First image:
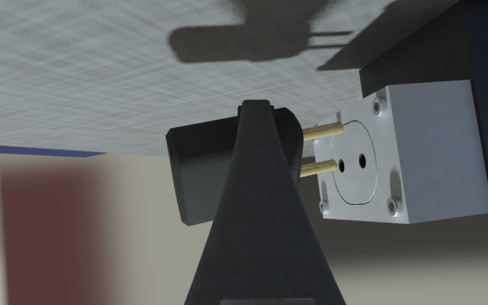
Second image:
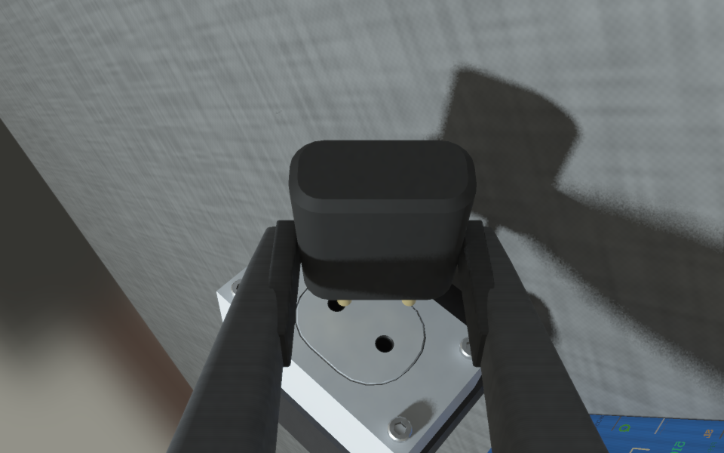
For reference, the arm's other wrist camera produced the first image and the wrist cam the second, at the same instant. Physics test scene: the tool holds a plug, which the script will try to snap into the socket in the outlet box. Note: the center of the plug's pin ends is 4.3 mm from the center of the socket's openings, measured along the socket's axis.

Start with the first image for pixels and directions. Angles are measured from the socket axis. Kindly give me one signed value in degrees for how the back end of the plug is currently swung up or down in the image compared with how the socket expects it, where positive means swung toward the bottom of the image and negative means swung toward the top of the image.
+6°
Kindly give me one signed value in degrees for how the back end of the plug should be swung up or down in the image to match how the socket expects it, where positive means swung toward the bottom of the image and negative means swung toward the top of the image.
-6°
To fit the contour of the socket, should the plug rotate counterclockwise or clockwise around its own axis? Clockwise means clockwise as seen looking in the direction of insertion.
clockwise
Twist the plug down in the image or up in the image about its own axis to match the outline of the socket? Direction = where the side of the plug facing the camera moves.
down
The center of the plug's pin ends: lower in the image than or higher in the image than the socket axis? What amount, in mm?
higher, 7.2 mm
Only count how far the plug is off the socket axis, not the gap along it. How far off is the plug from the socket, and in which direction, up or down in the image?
7.2 mm up
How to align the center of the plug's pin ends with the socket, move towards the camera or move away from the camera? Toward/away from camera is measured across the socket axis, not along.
towards
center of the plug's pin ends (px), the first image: [338, 146]
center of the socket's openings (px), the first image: [351, 163]
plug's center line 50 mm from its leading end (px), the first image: [212, 172]
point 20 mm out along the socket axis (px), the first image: [302, 168]
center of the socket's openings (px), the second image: [360, 323]
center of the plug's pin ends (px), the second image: [376, 300]
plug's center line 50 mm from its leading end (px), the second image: [380, 206]
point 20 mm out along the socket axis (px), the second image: [365, 289]
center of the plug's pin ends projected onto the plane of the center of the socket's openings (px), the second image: [375, 307]
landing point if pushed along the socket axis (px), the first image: [348, 145]
